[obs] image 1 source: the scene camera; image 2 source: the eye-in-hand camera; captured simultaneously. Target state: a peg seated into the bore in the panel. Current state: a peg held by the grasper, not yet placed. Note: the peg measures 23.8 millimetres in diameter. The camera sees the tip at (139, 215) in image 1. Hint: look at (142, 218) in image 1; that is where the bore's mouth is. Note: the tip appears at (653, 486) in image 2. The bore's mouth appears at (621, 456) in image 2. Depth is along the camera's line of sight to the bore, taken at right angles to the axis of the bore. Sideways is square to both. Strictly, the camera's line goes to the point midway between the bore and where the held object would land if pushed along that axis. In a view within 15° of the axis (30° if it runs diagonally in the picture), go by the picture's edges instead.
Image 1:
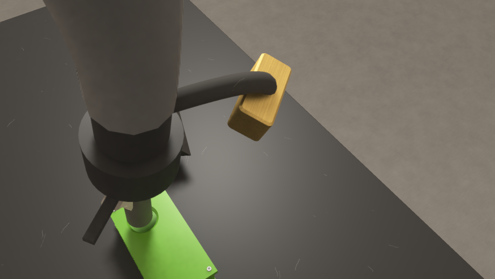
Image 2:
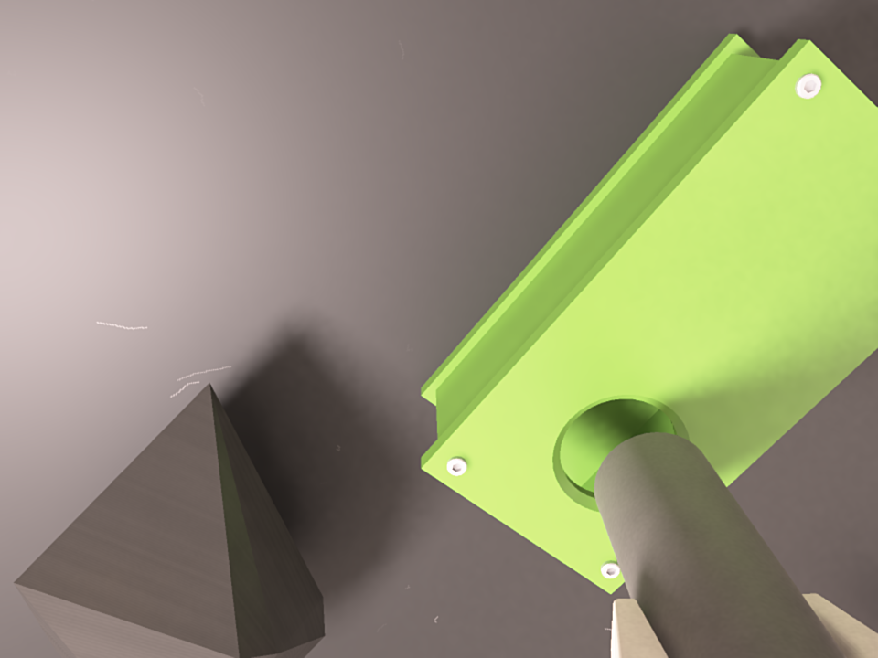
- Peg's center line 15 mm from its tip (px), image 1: (138, 208)
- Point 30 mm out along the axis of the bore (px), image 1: (137, 203)
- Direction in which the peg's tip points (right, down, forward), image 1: [-0.13, 0.59, 0.79]
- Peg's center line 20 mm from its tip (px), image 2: (681, 540)
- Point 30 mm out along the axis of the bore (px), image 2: (660, 543)
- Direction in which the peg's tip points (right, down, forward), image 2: [0.01, -0.29, 0.96]
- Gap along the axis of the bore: 12.8 mm
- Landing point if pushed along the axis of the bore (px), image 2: (637, 452)
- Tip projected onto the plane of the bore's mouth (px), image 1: (141, 222)

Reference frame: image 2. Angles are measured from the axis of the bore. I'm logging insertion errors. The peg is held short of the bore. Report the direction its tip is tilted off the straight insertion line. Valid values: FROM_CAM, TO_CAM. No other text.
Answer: FROM_CAM

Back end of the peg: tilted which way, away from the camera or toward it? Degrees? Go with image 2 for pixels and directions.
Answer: Toward the camera, 5.5°

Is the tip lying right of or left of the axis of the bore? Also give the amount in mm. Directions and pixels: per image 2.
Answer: 3.4 mm right

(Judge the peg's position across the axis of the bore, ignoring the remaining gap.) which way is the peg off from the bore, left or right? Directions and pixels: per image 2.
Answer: right

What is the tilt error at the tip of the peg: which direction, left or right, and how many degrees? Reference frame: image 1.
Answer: Left, 5.0°

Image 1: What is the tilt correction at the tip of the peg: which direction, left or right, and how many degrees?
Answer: Right, 5.0°
